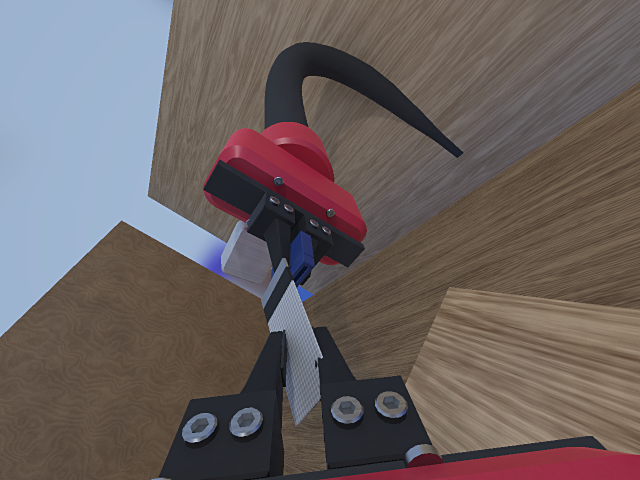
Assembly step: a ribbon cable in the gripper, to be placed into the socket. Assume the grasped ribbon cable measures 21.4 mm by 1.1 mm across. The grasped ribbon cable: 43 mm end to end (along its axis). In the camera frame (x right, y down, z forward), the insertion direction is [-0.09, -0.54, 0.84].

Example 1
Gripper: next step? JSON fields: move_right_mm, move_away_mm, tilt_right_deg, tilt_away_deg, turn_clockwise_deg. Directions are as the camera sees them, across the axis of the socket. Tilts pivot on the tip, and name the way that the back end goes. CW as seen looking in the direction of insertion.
{"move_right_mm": 7.0, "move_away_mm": 12.8, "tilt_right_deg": -16, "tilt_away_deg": -10, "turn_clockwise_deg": 11}
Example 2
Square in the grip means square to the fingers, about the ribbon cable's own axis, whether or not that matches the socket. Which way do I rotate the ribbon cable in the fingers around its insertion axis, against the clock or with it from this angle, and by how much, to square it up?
Against the clock, 28.8°
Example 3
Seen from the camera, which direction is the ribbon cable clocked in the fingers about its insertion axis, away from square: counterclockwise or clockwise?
clockwise
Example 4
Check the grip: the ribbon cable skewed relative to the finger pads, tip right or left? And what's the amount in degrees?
Left, 14.4°
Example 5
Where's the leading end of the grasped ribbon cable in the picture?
(272, 280)
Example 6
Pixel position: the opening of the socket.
(291, 285)
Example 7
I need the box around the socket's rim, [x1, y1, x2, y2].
[275, 266, 308, 303]
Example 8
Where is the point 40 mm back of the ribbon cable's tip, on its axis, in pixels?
(309, 395)
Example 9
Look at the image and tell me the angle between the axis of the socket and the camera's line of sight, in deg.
41.0°
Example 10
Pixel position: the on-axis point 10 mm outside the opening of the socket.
(291, 303)
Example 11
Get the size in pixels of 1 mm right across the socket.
2.5
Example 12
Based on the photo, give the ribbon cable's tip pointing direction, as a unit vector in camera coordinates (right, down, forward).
[-0.34, -0.65, 0.68]
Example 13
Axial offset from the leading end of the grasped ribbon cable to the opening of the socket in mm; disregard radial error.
12 mm
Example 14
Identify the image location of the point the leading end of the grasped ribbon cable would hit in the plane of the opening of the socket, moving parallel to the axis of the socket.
(273, 259)
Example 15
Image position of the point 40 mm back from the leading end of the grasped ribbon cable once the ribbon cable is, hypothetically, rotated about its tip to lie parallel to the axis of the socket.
(266, 390)
